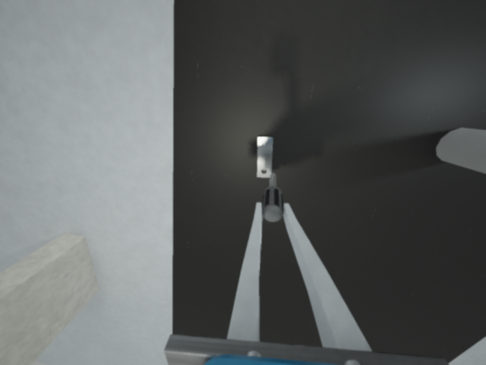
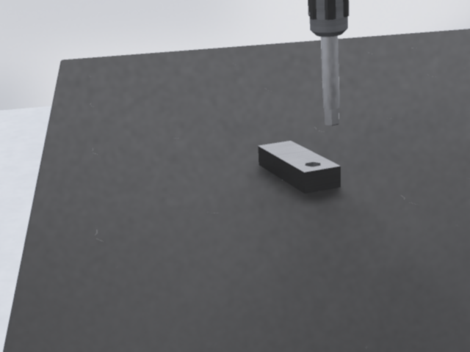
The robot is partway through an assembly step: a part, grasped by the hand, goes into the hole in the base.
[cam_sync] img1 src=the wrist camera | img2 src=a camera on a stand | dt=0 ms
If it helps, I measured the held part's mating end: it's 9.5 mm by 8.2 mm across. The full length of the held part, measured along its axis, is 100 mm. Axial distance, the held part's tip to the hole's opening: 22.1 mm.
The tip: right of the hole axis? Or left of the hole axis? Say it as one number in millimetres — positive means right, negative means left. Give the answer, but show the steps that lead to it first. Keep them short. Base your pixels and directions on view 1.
Tip at [273, 175], hole at [263, 171]
Gap along the axis ≈ 22.1 mm
Pushed straight in, it lands at [272, 170]
Its miss has a component of 8.5 px right
Scale that way ≈ 0.62 px/mm
Offset = 8.5 / 0.62 = 13.7 mm
Answer: +13.7
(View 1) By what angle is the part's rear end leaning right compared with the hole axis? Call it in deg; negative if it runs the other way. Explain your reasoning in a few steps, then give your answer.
Tip at [273, 175]
50 mm back along its center line: [272, 191]
If it were straight, that would be at [275, 189]
The difference has a component of 2.5 px left
At about 0.81 px/mm, that's 2.5 / 0.81 = 3.1 mm
Its rear end leans asin(3.1 / 50) = 4° that way, so its tip points right
Answer: -4
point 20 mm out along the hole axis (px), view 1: [264, 175]
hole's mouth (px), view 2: [312, 164]
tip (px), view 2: [332, 123]
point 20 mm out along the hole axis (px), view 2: [312, 130]
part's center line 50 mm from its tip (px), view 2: [329, 37]
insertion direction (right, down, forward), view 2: [0.05, 0.95, 0.30]
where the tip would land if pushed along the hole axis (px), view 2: [332, 160]
